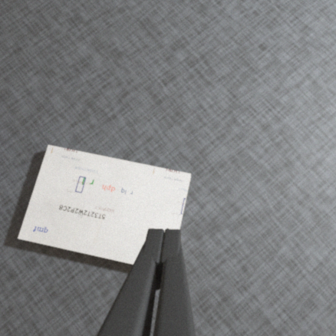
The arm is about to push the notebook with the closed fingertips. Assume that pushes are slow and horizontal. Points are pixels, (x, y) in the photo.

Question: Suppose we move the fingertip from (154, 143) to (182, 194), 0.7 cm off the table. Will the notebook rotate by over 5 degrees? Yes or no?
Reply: Yes

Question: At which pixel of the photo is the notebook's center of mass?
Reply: (107, 206)

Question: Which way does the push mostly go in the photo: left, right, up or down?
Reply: down
